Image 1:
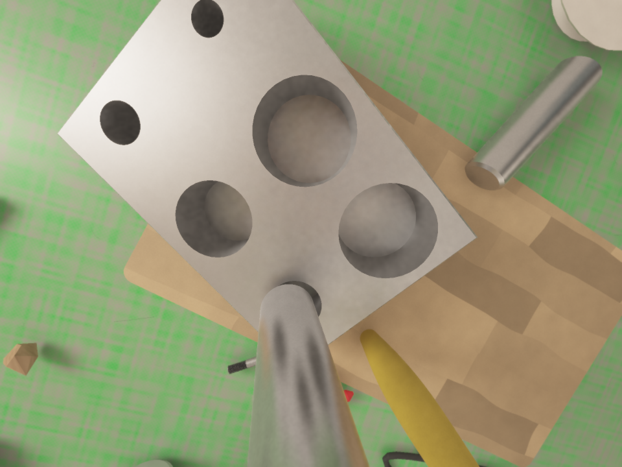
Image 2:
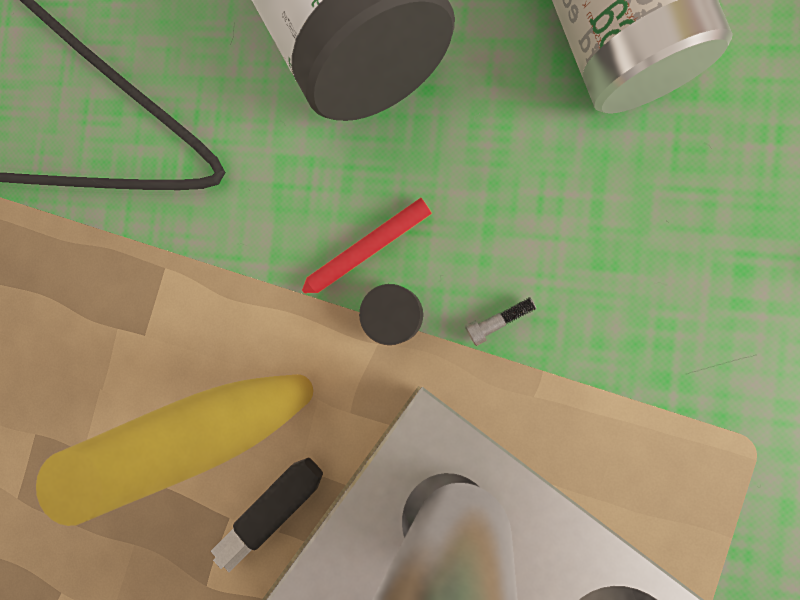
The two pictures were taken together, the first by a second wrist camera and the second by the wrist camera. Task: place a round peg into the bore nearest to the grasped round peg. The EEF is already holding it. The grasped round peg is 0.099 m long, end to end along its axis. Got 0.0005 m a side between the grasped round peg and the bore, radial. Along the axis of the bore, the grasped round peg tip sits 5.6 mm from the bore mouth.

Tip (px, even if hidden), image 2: (463,530)
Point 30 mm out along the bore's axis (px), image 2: (459,552)

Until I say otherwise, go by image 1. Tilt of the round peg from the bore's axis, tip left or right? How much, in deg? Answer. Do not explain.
Left, 11°
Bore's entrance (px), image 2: (448,522)
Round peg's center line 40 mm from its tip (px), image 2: (450,594)

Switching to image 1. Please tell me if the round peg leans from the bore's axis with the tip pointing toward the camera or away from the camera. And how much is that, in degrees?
Away, 5°

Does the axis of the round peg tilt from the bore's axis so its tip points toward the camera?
No
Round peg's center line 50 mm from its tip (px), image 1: (295,375)
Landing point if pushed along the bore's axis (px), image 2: (461,525)
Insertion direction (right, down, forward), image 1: [0.06, -0.24, 0.97]
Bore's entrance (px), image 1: (295,305)

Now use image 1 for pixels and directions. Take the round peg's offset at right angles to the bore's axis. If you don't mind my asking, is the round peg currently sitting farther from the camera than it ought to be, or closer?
closer

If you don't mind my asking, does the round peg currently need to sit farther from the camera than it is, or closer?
farther
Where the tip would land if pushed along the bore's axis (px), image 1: (288,302)
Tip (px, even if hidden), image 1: (287,307)
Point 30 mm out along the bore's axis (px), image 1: (287,339)
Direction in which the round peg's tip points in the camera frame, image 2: [0.20, 0.13, 0.97]

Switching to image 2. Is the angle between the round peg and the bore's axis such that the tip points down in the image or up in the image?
Up
